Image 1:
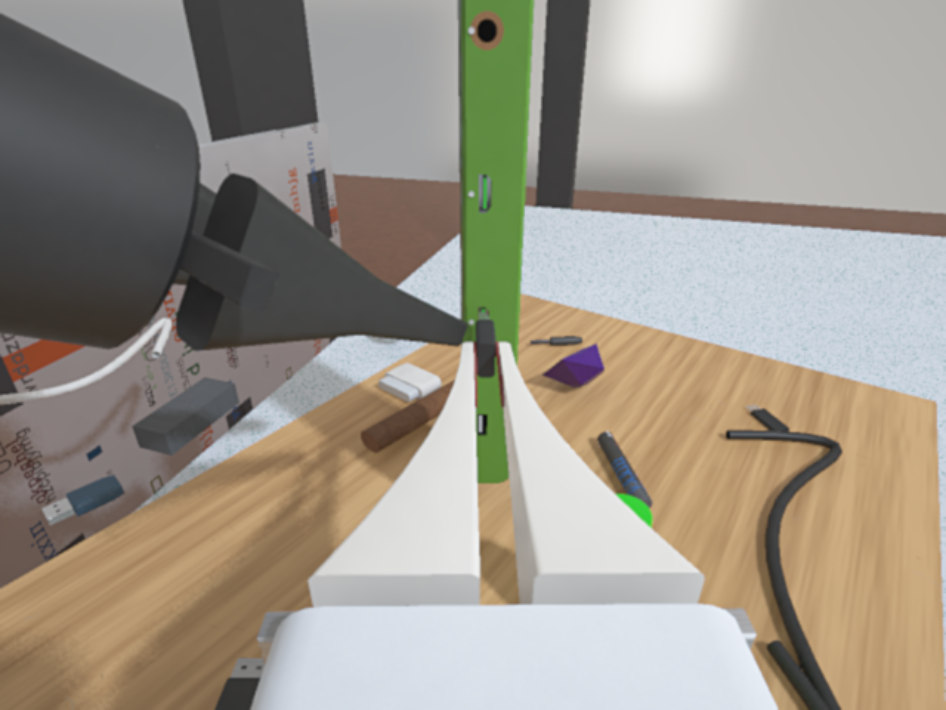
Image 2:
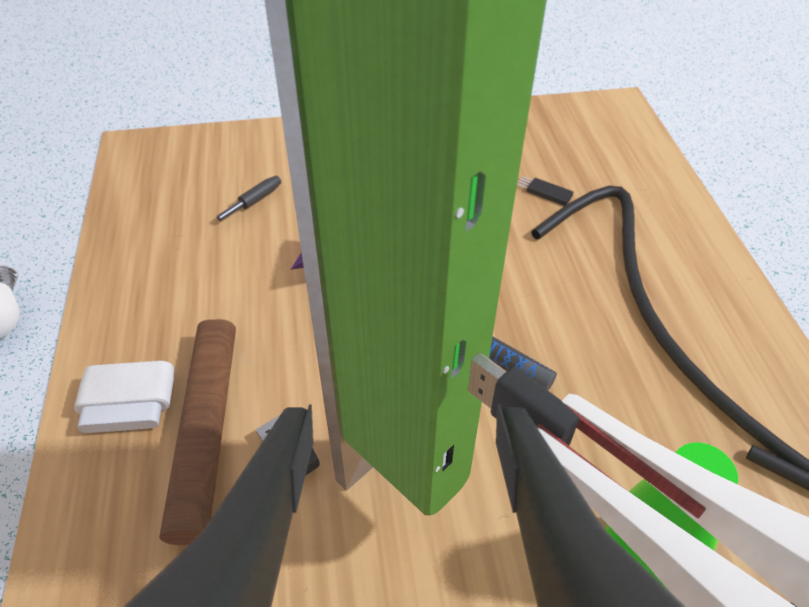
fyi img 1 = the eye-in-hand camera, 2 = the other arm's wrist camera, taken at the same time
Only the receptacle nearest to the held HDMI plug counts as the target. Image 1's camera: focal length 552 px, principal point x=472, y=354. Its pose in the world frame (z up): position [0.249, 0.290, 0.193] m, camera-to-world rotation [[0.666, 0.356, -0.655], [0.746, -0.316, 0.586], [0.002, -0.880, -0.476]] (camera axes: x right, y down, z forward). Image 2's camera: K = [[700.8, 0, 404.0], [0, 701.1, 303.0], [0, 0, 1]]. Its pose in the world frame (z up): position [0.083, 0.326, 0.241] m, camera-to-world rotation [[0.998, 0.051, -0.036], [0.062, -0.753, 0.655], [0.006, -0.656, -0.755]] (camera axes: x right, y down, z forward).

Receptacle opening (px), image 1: x=483, y=322
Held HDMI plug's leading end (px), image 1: x=483, y=327
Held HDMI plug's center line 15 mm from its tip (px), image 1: x=485, y=343
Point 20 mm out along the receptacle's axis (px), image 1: x=484, y=343
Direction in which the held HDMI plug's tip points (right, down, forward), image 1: [-0.01, -0.48, 0.88]
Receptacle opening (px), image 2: x=459, y=357
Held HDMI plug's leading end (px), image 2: x=474, y=369
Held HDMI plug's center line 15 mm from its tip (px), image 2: x=520, y=404
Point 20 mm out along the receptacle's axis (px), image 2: x=518, y=403
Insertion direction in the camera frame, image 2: [-0.71, -0.53, 0.46]
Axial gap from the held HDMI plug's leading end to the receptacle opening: 5.4 mm
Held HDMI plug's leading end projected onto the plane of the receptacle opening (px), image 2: x=459, y=357
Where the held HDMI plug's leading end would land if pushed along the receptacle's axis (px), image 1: x=483, y=322
